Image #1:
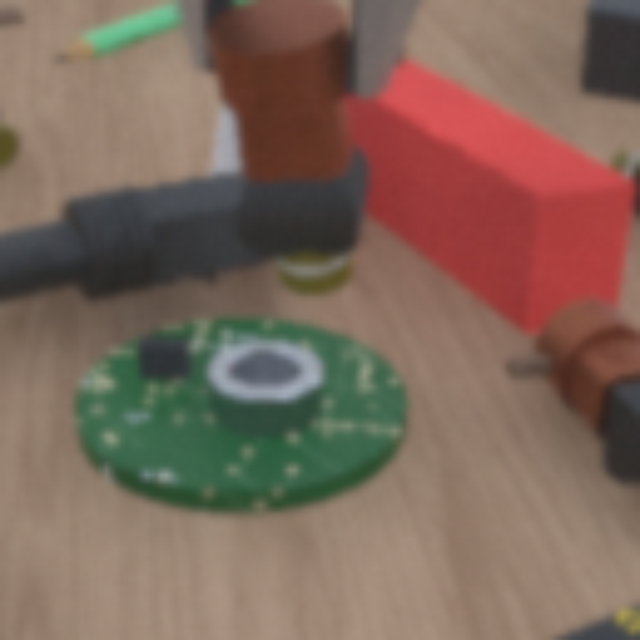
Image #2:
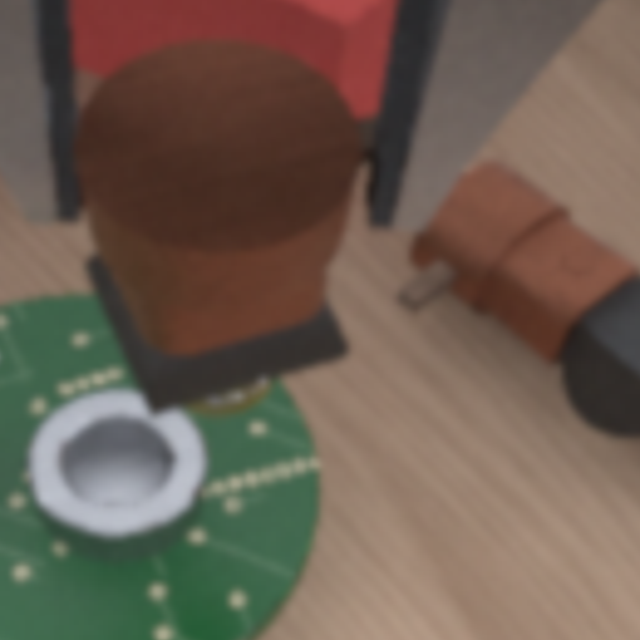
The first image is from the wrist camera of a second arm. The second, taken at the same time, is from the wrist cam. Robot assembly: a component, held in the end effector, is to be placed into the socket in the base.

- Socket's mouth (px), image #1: (265, 367)
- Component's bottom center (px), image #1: (316, 274)
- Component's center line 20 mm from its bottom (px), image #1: (300, 173)
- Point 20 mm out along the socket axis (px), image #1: (264, 267)
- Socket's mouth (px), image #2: (116, 458)
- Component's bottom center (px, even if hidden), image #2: (215, 365)
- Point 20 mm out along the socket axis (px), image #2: (110, 365)
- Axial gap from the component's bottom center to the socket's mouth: 21.6 mm
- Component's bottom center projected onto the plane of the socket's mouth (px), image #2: (209, 465)
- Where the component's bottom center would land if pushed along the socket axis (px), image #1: (315, 385)
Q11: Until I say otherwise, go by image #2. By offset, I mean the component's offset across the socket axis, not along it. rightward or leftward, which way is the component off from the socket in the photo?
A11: rightward
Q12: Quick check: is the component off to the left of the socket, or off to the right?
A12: It's off to the right.
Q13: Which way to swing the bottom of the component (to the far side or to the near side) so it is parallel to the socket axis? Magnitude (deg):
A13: 12° to the near side
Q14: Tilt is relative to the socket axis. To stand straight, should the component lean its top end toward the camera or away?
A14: away
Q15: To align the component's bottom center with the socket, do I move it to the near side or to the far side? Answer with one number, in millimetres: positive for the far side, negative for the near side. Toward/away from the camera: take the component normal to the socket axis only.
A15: +1.1
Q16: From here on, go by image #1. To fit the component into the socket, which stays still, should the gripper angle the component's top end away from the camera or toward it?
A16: Angle the top end 10 degrees away from the camera.
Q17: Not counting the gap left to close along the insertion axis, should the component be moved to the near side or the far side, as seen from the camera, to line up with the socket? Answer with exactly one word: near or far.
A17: far
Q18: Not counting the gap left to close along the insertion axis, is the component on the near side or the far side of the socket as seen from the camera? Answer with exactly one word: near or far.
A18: near
